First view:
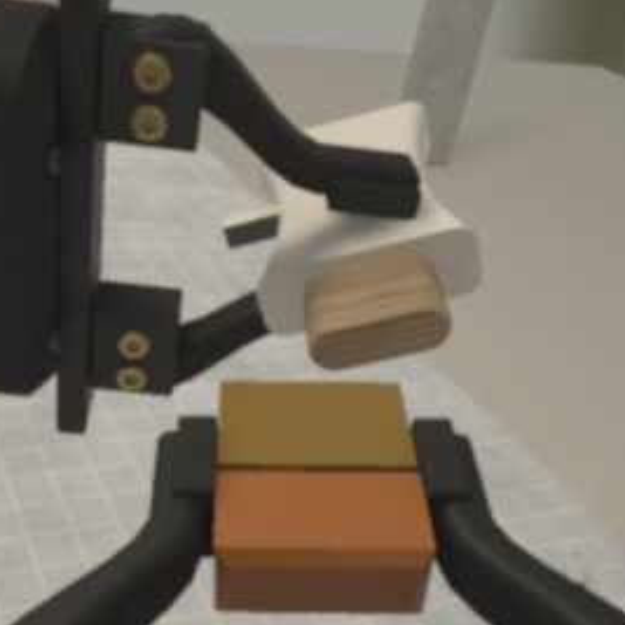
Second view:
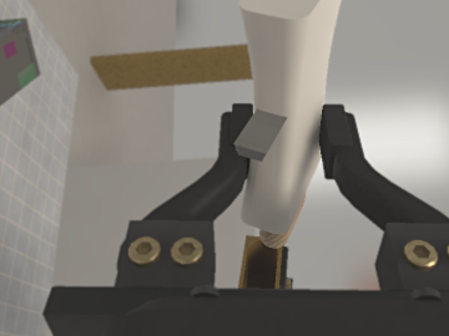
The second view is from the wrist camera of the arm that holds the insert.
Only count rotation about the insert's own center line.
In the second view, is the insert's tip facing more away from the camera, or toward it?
Away

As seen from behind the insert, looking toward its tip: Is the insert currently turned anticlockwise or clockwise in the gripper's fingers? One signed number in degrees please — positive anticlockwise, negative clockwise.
-23
